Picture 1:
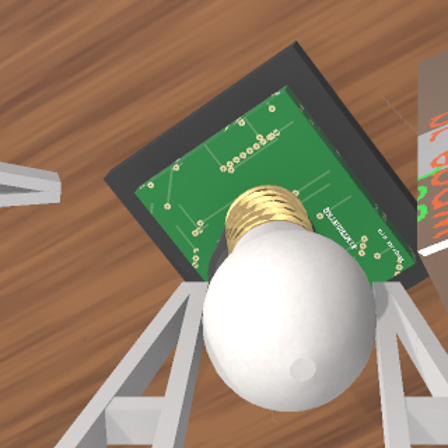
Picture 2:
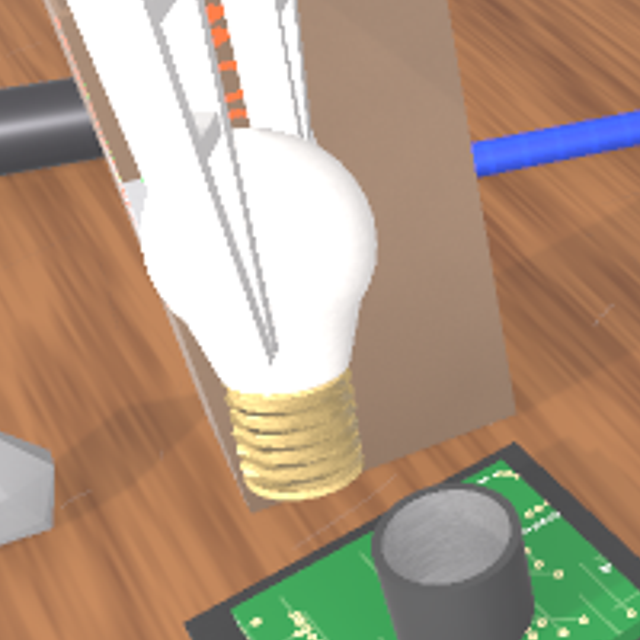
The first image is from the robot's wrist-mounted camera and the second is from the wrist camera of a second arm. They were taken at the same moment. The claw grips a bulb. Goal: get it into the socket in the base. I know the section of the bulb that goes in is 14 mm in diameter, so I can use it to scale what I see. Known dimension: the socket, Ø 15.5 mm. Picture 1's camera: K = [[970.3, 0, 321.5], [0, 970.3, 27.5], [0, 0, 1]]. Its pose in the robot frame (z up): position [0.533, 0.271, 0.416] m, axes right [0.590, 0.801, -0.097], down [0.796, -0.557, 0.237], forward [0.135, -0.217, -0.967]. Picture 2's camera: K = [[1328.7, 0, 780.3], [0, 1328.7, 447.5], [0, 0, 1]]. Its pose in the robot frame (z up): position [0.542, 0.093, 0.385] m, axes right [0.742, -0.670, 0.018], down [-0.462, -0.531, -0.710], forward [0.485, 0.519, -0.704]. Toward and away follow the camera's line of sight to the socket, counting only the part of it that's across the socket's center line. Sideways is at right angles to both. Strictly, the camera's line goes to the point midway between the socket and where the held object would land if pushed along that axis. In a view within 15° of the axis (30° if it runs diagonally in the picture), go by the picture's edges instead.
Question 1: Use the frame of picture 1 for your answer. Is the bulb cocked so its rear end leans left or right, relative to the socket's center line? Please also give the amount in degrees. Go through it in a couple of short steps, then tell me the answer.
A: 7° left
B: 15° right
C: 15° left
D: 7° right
Leading end at (265, 221)
30 mm back along its center line: (290, 321)
If it were straight, that would be at (231, 317)
The difference has a component of 57.4 px right
At about 7.43 px/mm, that's 57.4 / 7.43 = 7.7 mm
Its rear end leans asin(7.7 / 30) = 15° that way, so its leading end points left
So: B
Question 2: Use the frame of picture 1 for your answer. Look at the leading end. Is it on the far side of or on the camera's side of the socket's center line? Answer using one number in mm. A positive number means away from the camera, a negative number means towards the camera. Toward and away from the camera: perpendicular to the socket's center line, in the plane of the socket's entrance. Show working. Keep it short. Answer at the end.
Picture 1: leading end at (265, 221), socket at (257, 278)
Picture 2: leading end at (305, 472), socket at (446, 535)
Let g be the gap along the axis, d the offset away from picture 1's camera, and s the offset to the right in picture 1
s ≈ -1.8 mm
In picture 1 it looks -8.9 mm out along the axis: 0.49 g + 0.87 d + 0.01 s = -8.9
In picture 2 it looks 11.2 mm out along the axis: 0.68 g - 0.39 d + 0.62 s = 11.2
Solving: g = 9.3 mm, d = -15.4 mm
So: -15.4
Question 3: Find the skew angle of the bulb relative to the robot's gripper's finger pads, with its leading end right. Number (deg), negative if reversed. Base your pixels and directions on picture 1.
-10
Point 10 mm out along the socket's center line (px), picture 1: (248, 307)
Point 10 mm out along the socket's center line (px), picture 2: (433, 479)
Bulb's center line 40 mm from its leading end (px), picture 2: (243, 140)
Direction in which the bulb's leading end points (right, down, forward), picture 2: [-0.02, 0.87, 0.49]
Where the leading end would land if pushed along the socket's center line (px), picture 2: (322, 524)
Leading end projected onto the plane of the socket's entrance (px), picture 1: (273, 199)
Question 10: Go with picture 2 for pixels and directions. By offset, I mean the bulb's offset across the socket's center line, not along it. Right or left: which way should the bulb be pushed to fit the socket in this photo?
It should be pushed to the right.
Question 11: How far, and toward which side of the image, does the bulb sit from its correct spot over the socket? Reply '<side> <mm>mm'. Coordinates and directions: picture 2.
left 13.7mm
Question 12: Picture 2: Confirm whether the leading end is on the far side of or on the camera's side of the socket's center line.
Far side
